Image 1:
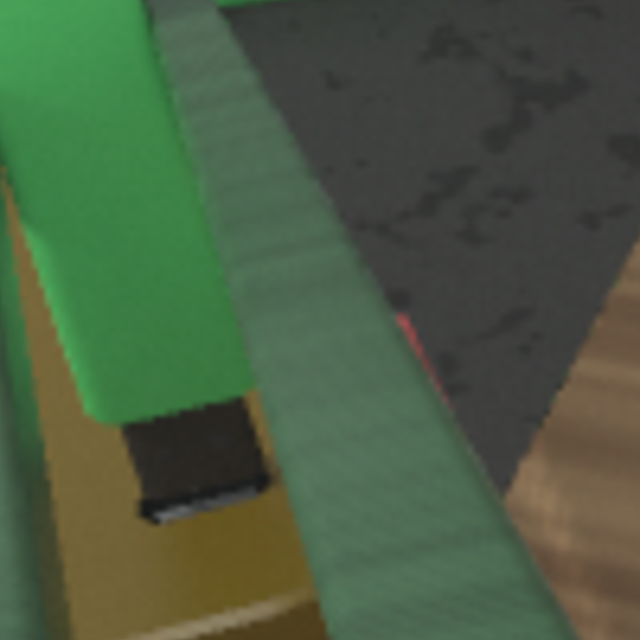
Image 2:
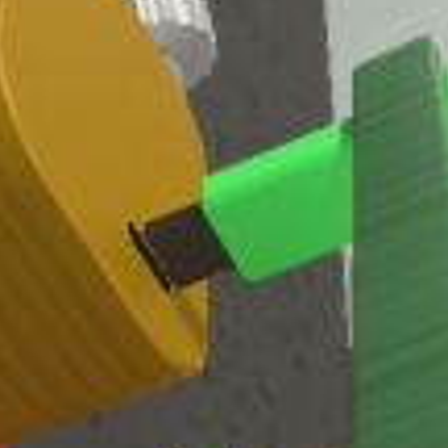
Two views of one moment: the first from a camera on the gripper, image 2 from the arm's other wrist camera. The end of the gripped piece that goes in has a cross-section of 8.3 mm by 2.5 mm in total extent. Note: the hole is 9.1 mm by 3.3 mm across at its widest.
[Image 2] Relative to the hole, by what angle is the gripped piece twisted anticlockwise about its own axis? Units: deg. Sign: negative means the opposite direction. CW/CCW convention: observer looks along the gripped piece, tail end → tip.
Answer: -3
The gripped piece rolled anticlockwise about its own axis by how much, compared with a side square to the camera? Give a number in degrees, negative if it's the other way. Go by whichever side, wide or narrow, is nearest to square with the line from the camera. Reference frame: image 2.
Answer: 30
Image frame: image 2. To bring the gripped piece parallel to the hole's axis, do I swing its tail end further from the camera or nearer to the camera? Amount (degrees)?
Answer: 2° further
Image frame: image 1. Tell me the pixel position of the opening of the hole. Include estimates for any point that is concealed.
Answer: [203, 493]
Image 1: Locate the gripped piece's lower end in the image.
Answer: [203, 477]
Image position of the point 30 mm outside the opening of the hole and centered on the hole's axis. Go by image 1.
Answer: [65, 83]
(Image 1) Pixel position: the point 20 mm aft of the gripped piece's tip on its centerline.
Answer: [115, 212]
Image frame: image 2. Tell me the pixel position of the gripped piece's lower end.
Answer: [161, 256]
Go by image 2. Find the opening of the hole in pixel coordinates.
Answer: [149, 258]
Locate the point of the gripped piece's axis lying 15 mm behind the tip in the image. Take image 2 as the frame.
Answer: [298, 202]
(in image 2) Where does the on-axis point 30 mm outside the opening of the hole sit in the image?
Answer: [427, 137]
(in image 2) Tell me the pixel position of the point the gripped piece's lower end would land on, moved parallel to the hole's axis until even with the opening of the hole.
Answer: [151, 260]
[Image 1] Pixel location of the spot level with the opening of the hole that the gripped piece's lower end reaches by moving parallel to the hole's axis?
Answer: [208, 491]
